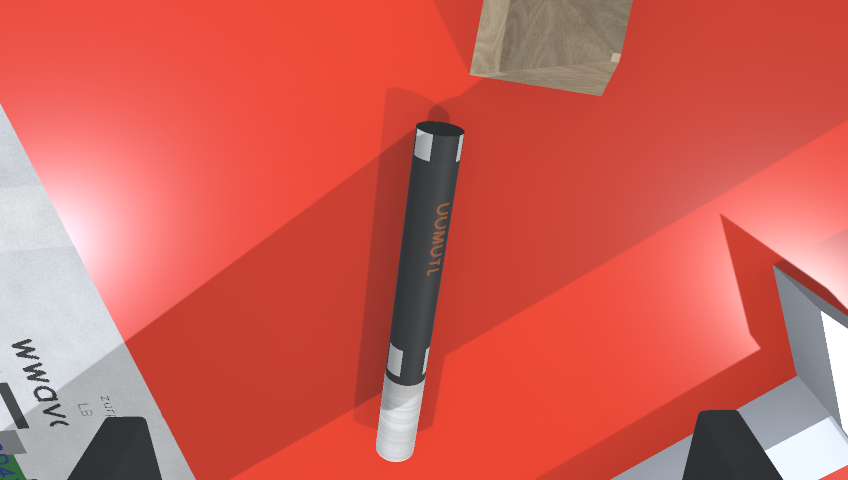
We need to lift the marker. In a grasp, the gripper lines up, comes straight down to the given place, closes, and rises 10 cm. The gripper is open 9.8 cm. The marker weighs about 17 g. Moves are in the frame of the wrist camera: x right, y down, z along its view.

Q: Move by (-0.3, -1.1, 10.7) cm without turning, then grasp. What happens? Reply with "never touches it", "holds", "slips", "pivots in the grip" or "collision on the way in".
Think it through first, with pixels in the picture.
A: Open fingertips: (278, 327) and (553, 324)
Their height above the table: 2.0 cm
Way in: clear.
Between the pads: nothing. They close 0.4 cm short of it.
Answer: never touches it

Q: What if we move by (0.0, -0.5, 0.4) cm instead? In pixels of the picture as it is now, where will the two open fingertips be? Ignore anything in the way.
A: (167, 433) and (677, 427)
